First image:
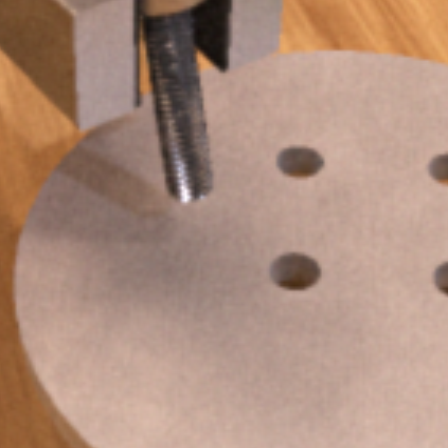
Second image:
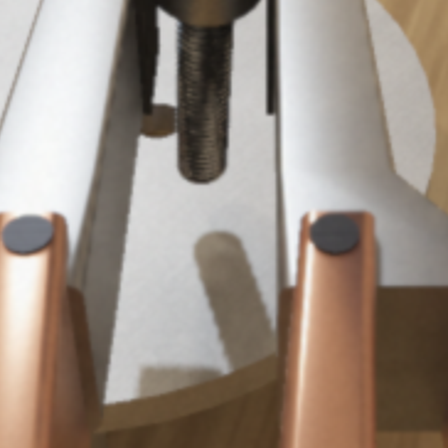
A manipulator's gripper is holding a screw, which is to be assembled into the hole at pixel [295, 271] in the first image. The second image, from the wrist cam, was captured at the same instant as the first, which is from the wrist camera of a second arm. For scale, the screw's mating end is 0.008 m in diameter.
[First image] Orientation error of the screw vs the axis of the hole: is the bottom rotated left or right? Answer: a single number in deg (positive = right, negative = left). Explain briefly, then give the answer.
Bottom at (190, 188)
30 mm back along its center line: (168, 38)
If it were straight, that would be at (189, 46)
The difference has a component of 21.3 px left
At about 6.53 px/mm, that's 21.3 / 6.53 = 3.3 mm
Its upper end leans asin(3.3 / 30) = 6° that way, so its bottom points right
Answer: 6
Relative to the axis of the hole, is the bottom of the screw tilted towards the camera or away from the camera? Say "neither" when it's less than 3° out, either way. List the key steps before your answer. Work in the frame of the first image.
If it were straight, the screw would be seen about 47° from end-on
It's seen about 51° from end-on
Its upper end leans 51 - 47 = 4° away from the camera, so its bottom points towards the camera
Answer: towards
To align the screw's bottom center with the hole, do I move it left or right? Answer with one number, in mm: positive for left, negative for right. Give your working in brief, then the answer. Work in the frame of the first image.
Bottom at (190, 188), hole at (295, 271)
Gap along the axis ≈ 9.0 mm
Pushed straight in, it lands at (191, 226)
Its miss has a component of 104.9 px left
Scale that way ≈ 5.97 px/mm
Offset = 104.9 / 5.97 = 17.6 mm
Answer: -17.6
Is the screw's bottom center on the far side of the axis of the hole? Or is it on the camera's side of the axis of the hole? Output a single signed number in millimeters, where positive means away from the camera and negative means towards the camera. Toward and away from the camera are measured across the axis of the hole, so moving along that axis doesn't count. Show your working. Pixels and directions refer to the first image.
The first image: bottom at (190, 188), hole at (295, 271)
The second image: bottom at (201, 164), hole at (157, 120)
Let g be the gap along the axis, d the offset away from the first image's camera, and s the offset to the right in the first image
s ≈ -17.6 mm
In the first image it looks 12.7 mm out along the axis: 0.69 g + 0.72 d + 0.04 s = 12.7
In the second image it looks -7.1 mm out along the axis: 0.71 g - 0.52 d + 0.48 s = -7.1
Solving: g = 9.1 mm, d = 9.9 mm
Answer: 9.9
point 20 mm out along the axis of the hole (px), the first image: (300, 183)
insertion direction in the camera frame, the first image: [-0.06, 0.73, 0.68]
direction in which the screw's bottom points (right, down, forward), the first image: [0.05, 0.77, 0.63]
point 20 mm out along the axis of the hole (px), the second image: (152, 30)
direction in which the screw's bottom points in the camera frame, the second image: [-0.06, 0.72, 0.69]
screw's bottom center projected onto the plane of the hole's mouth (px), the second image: (202, 204)
